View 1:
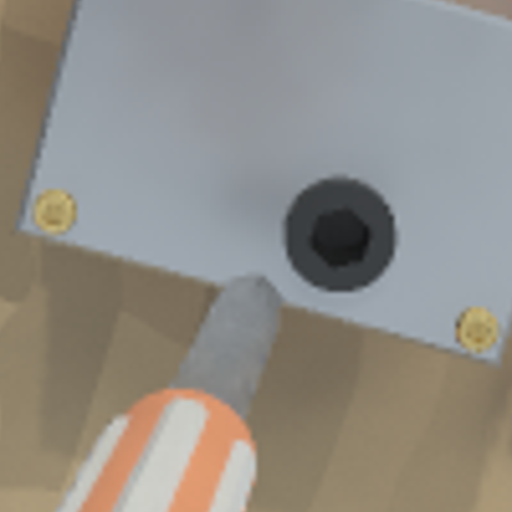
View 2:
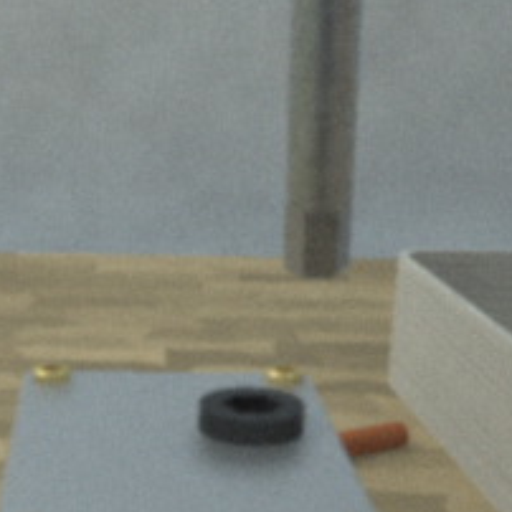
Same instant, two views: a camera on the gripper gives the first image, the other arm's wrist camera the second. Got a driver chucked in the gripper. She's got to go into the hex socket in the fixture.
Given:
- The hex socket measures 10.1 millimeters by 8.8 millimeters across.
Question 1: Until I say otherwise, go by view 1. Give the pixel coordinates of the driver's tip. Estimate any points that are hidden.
x=251, y=302
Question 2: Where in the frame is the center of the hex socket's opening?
x=340, y=238
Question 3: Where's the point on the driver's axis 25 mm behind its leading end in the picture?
x=234, y=341
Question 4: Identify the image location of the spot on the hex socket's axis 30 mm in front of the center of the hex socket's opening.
x=346, y=289
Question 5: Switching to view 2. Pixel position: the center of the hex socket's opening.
x=251, y=403
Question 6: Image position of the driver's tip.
x=316, y=270
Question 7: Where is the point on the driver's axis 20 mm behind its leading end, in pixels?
x=321, y=133
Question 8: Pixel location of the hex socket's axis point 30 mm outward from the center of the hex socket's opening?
x=260, y=218
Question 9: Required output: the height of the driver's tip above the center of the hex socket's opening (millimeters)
25
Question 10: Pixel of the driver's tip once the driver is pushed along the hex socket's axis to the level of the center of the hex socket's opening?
x=306, y=429
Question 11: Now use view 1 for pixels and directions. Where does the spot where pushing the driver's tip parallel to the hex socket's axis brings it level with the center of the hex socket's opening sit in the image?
x=253, y=259
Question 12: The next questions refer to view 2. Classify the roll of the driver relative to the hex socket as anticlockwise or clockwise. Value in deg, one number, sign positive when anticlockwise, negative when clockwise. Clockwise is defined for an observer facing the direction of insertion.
-3
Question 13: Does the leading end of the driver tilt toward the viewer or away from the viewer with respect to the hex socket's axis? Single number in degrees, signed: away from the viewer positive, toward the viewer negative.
6
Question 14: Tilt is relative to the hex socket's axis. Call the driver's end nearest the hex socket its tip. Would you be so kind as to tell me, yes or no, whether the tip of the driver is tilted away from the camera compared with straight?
Yes
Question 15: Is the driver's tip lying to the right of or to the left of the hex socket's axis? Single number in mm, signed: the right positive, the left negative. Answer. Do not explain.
9
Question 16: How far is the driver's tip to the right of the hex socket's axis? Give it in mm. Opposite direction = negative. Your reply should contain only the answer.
9
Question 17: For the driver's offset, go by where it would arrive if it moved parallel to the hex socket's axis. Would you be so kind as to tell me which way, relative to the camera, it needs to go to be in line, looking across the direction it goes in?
Away from the camera
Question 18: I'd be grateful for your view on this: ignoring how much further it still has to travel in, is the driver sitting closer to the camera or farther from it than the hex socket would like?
closer
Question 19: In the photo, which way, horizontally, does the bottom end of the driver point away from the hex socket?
Right
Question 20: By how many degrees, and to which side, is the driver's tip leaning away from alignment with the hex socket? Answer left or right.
2 degrees, right
